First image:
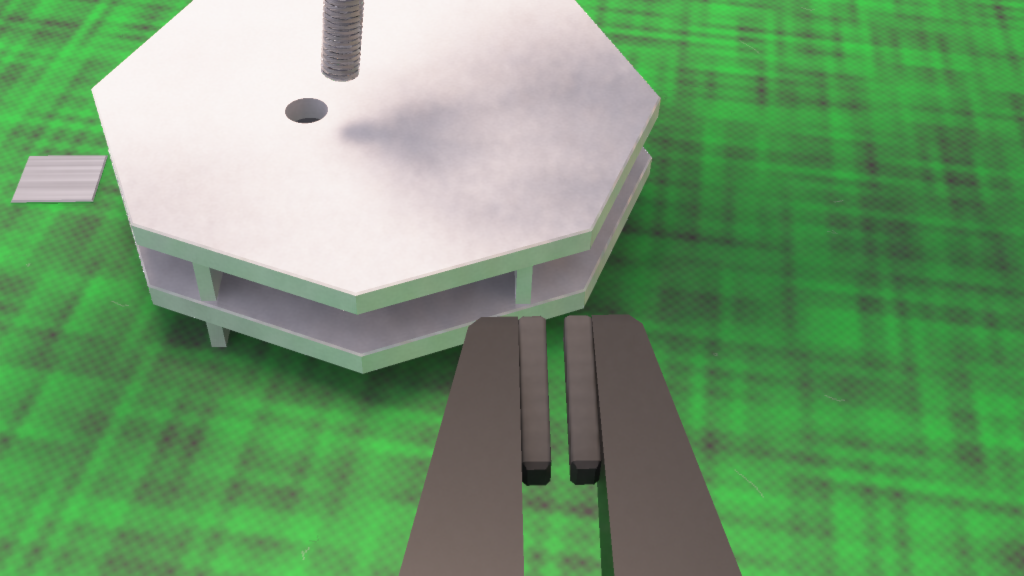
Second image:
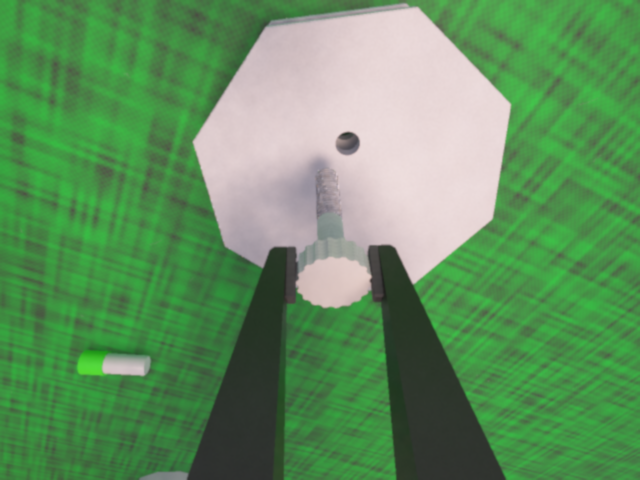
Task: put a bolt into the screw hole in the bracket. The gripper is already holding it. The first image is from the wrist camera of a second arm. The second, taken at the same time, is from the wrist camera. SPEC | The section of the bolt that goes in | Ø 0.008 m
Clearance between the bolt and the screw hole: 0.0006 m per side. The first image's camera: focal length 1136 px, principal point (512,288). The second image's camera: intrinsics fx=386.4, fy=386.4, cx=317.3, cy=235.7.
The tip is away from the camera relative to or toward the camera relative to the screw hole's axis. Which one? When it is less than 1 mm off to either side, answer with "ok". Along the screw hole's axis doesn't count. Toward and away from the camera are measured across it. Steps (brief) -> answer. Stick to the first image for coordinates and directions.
The first image: tip at (339,72), screw hole at (306,110)
The second image: tip at (326,176), screw hole at (347,143)
Let g be the gap along the axis, d the offset away from the first image's camera, and s the offset to the right in the first image
s ≈ 7.7 mm
In the first image it looks 7.0 mm out along the axis: 0.81 g + 0.58 d - 0.01 s = 7.0
In the second image it looks -9.6 mm across the axis (right is positive): 0.94 d - 0.35 s = -9.6
Solving: g = 14.0 mm, d = -7.3 mm
Final answer: toward
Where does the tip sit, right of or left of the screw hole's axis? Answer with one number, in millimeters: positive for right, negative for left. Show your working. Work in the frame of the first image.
Tip at (339,72), screw hole at (306,110)
Gap along the axis ≈ 14.1 mm
Pushed straight in, it lands at (344,128)
Its miss has a component of 36.4 px right
Scale that way ≈ 4.75 px/mm
Offset = 36.4 / 4.75 = 7.7 mm
Final answer: 7.7
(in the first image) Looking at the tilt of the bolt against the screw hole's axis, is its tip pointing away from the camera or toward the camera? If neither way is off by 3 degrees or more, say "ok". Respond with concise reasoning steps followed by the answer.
Tip at (339,72)
10 mm back along its center line: (342,28)
If it were straight, that would be at (336,29)
The difference has a component of 0.6 px away from the camera
At about 2.78 px/mm, that's 0.6 / 2.78 = 0.2 mm
Its rear end leans asin(0.2 / 10) = 1° that way, so its tip points toward the camera
Final answer: ok
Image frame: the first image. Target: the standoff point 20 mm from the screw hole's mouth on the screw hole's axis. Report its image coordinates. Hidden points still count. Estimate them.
(297,29)
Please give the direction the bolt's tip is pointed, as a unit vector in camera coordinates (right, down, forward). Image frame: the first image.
[-0.15, 0.73, 0.67]
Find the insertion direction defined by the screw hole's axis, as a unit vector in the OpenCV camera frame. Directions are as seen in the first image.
[-0.03, 0.71, 0.71]
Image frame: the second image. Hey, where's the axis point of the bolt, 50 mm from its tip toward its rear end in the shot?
(333,283)
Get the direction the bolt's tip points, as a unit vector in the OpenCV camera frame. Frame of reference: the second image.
[-0.02, -0.66, 0.75]
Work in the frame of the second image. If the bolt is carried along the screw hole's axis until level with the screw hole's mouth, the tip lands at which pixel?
(325,160)
